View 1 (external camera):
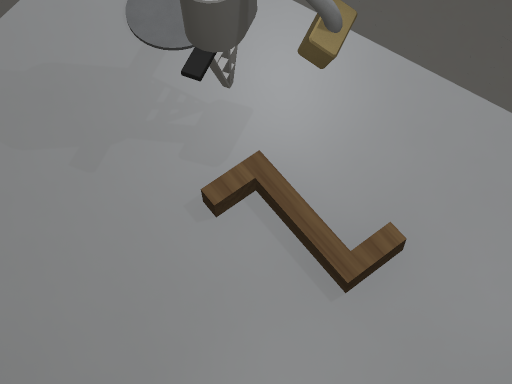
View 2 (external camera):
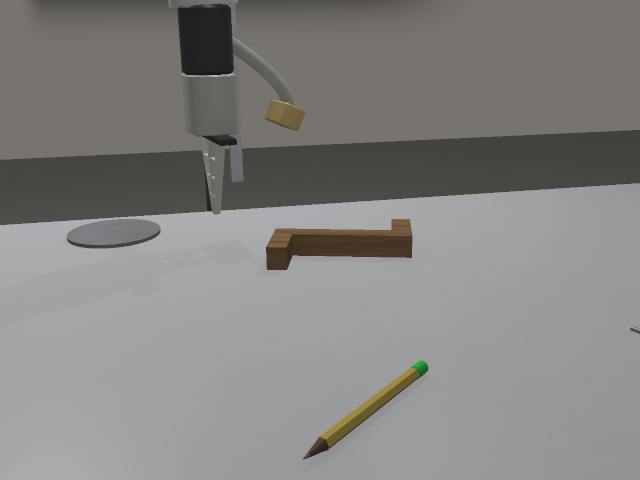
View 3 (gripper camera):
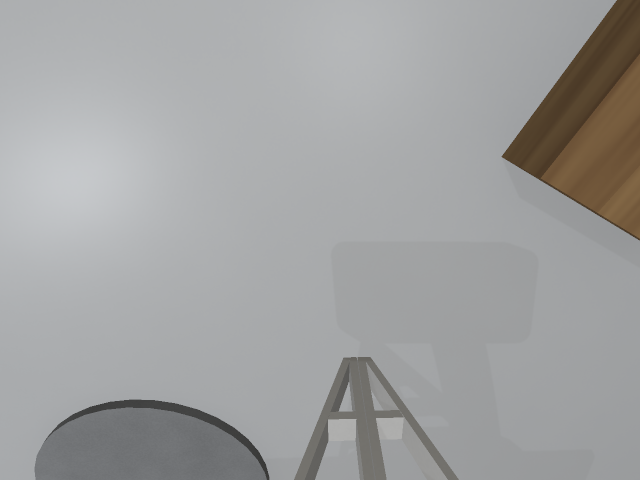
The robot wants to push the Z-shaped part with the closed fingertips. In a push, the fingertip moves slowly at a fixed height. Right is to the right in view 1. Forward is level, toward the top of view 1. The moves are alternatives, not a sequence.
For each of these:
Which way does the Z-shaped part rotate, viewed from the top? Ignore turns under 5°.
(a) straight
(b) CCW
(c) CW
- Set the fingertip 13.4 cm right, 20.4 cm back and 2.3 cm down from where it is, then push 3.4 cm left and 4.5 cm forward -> a
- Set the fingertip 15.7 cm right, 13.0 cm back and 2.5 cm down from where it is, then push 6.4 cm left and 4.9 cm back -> c
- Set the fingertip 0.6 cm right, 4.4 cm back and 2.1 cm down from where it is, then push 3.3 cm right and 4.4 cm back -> a
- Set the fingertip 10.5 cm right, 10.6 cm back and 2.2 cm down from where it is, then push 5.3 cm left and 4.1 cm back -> c
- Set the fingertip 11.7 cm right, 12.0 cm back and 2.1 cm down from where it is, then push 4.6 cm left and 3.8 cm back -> c
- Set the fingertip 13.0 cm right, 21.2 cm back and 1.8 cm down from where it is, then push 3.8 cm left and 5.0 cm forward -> a
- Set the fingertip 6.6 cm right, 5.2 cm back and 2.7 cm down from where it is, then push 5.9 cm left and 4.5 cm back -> b
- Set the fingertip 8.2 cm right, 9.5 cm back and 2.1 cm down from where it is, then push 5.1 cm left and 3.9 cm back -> b
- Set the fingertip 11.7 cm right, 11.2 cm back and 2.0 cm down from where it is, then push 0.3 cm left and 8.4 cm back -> c
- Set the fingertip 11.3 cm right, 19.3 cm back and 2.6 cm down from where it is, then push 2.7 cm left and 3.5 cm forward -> a
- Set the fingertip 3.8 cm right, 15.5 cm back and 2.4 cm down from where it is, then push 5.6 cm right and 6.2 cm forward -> b
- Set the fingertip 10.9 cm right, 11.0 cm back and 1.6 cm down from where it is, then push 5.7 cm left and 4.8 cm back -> c
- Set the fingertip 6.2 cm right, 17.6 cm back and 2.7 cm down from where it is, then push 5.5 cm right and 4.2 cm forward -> b
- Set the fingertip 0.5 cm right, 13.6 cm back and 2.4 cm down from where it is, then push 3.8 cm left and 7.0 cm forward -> c
